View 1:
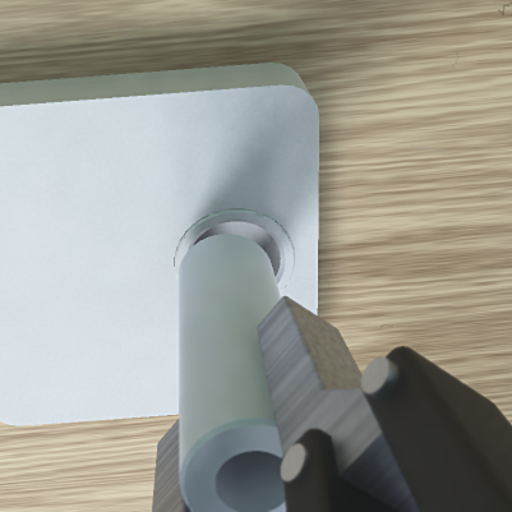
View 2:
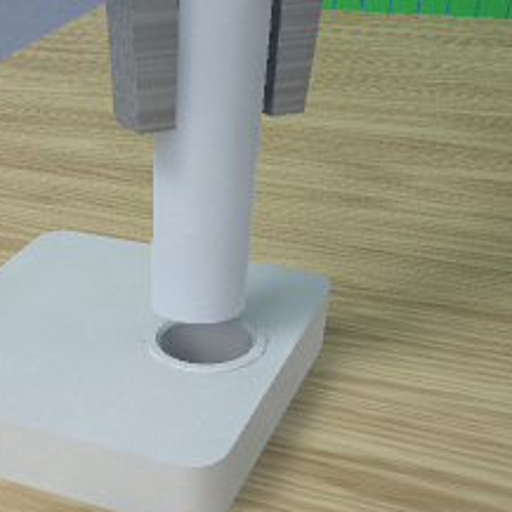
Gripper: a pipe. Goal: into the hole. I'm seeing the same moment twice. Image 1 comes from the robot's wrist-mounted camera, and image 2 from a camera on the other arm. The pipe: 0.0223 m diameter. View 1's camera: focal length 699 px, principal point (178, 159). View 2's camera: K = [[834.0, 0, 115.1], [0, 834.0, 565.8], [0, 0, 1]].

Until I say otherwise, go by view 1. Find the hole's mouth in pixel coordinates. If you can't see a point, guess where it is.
(235, 264)
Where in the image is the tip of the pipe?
(225, 277)
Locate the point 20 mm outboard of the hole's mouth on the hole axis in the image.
(243, 313)
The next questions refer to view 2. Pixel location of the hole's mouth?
(206, 336)
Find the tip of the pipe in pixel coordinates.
(198, 303)
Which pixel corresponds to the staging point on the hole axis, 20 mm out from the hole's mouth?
(209, 257)
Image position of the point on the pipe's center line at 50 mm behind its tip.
(210, 63)
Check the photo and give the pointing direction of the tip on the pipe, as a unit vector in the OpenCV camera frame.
[0.01, 0.76, 0.65]
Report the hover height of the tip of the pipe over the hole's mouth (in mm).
7.5 mm
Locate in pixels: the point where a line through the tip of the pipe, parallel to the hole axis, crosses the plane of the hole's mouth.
(197, 332)
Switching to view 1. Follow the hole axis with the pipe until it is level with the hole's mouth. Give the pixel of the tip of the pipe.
(223, 260)
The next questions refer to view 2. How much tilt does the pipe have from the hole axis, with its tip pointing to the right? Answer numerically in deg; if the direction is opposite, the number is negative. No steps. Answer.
-1
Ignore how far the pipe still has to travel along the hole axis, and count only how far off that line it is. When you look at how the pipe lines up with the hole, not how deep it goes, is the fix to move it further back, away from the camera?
No
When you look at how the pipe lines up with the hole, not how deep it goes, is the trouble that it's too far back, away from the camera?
Yes
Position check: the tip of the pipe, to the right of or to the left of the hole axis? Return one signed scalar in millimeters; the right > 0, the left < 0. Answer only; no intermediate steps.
-2.2
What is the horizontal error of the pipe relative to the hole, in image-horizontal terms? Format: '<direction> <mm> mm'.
left 2.2 mm
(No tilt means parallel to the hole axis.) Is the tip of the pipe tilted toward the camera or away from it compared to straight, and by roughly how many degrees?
Toward the camera, 5°
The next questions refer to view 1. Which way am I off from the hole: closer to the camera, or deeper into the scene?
Closer to the camera.
